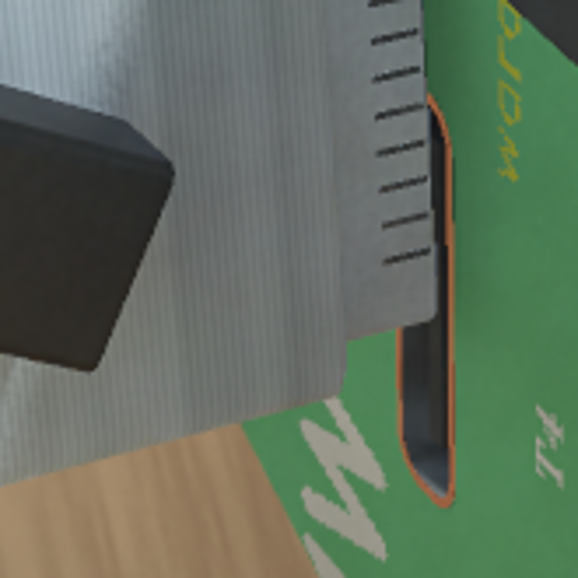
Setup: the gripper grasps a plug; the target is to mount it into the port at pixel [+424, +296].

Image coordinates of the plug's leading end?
[407, 103]
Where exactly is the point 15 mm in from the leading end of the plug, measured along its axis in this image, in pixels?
[200, 153]
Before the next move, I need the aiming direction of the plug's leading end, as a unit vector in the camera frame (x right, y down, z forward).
[0.87, -0.28, 0.39]
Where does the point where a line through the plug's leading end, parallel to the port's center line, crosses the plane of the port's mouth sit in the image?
[441, 94]
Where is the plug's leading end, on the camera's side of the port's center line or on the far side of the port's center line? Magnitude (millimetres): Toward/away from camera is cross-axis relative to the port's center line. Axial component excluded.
Camera's side, 11.7 mm
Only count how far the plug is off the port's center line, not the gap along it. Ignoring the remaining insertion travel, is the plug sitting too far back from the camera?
No.
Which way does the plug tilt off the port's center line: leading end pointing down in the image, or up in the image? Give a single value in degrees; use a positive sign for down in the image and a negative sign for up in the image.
0
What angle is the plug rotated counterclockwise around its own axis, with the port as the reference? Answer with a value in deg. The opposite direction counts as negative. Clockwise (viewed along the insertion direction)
5
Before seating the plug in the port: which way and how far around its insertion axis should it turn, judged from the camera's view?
clockwise 5°
